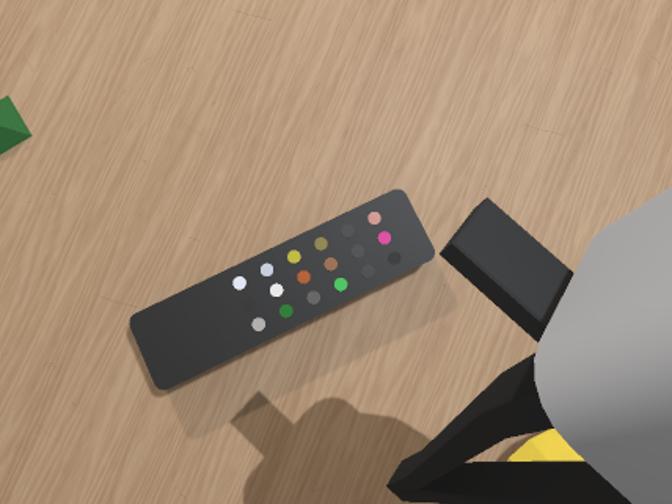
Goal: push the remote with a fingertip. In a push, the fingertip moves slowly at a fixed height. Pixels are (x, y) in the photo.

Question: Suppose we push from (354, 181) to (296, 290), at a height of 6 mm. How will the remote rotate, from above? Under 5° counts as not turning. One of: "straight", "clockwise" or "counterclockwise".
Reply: clockwise
